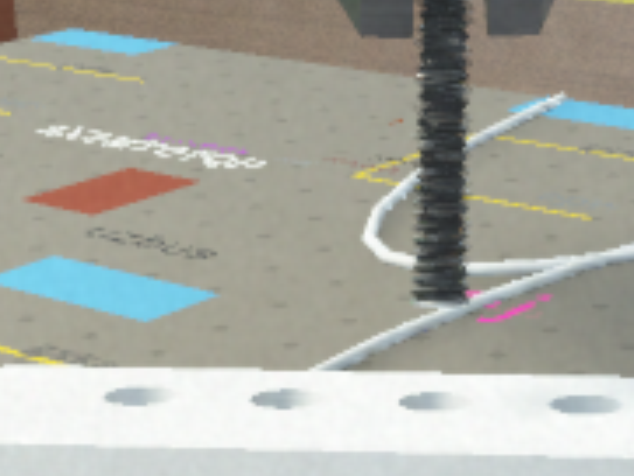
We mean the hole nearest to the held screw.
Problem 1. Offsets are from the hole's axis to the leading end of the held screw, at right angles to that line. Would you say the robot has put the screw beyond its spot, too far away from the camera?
No

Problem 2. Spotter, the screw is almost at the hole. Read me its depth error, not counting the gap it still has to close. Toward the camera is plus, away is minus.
+2.6 mm

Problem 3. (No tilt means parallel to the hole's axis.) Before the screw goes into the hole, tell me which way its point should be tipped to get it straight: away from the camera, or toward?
Away

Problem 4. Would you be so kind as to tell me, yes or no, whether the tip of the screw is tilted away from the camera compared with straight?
No
